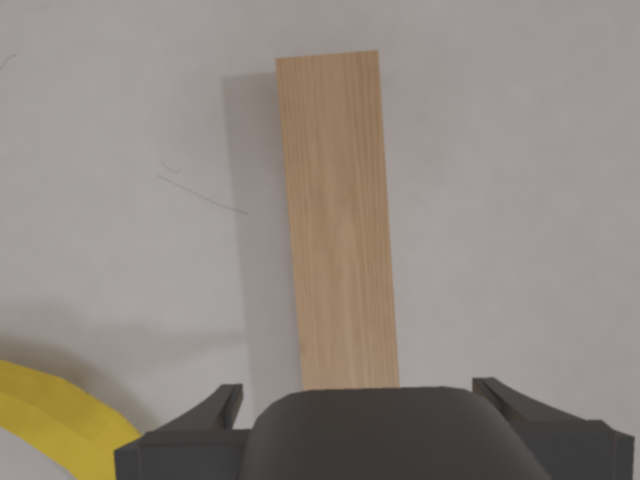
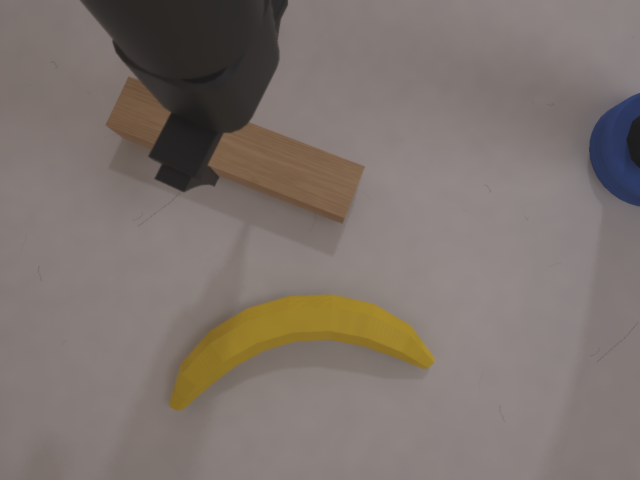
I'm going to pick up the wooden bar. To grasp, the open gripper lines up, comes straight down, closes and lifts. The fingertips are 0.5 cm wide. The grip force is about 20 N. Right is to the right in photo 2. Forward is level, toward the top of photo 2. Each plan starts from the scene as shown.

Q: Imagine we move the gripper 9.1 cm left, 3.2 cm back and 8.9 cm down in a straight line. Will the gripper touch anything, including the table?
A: Yes

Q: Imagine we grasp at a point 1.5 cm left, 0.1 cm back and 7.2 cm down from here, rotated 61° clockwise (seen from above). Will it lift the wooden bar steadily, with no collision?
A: No

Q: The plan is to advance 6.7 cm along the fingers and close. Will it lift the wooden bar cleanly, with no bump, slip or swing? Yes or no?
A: Yes

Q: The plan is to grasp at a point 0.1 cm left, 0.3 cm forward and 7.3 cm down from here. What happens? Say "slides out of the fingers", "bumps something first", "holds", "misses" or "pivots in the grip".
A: holds

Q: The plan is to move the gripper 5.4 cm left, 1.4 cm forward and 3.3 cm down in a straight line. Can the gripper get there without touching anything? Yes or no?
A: Yes

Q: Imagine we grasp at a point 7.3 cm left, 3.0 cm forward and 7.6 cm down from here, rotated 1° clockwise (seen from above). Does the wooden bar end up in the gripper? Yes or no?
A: Yes
